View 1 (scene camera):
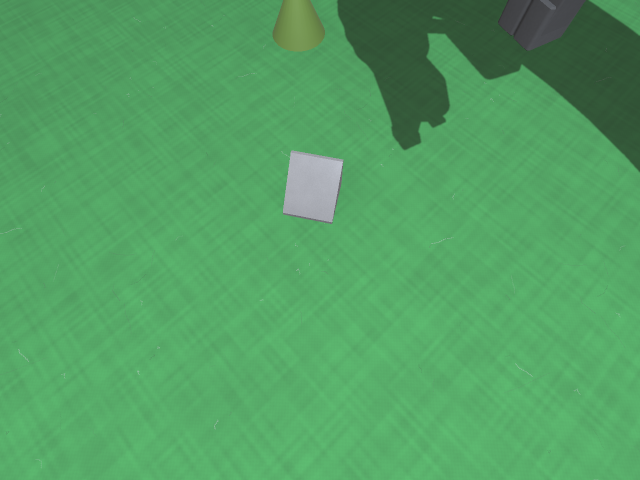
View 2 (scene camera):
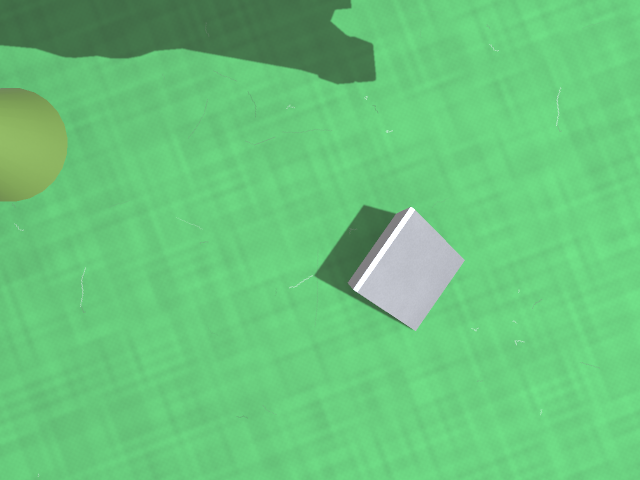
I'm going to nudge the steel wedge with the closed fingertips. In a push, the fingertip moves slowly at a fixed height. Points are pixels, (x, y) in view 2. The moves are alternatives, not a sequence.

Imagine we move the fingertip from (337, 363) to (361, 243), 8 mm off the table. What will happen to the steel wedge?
It slides, and turns clockwise by about 50° (seen from above).

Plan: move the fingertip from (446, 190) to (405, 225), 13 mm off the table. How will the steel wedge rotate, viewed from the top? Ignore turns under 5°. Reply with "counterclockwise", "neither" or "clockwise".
counterclockwise

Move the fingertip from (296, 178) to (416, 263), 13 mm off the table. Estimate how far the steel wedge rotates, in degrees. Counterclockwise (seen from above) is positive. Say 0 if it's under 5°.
-47

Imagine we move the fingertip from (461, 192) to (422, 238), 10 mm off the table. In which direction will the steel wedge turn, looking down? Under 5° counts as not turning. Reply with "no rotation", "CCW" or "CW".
no rotation

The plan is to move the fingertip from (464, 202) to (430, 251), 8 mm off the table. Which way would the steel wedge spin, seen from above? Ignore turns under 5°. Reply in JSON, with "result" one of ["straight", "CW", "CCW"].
{"result": "CW"}

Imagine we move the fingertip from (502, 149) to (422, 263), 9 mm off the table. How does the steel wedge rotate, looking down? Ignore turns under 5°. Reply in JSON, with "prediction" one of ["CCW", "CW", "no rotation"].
{"prediction": "CW"}
